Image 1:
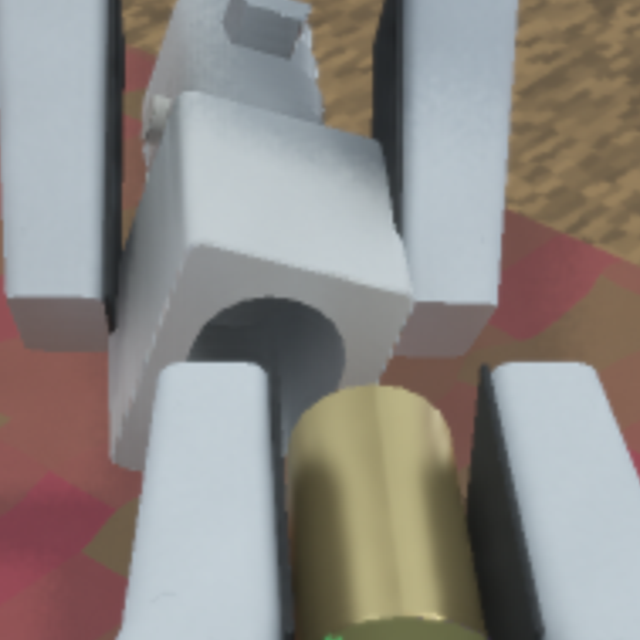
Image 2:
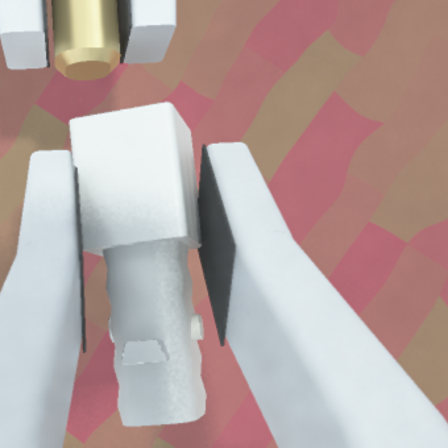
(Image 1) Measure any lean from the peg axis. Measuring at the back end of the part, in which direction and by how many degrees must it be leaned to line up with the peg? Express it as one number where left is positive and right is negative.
-2°
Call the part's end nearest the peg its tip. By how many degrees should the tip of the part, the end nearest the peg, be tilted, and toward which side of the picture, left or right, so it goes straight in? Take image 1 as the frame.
2° to the left
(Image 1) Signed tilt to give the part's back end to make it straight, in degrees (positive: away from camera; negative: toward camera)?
+3°
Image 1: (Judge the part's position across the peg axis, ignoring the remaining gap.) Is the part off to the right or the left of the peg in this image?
The left
